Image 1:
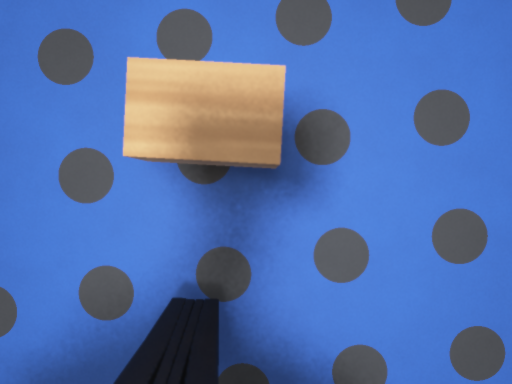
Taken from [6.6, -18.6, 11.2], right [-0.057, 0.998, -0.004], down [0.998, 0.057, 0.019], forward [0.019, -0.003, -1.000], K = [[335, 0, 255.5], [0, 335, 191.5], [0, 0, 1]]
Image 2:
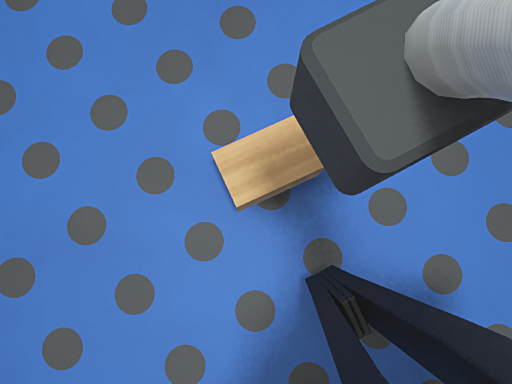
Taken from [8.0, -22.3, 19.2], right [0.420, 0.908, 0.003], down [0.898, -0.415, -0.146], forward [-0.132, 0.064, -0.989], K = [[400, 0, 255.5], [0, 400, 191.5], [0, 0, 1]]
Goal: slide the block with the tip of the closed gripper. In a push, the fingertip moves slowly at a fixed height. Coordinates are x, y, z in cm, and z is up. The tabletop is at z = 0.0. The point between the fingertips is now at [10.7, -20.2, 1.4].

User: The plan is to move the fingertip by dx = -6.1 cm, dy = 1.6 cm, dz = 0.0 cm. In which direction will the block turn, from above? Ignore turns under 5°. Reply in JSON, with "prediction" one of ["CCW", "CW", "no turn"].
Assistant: {"prediction": "CCW"}

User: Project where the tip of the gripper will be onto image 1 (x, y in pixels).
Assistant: [261, 117]

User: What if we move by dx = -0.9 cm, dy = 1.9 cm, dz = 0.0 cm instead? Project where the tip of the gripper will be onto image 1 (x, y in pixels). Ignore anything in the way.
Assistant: [261, 294]
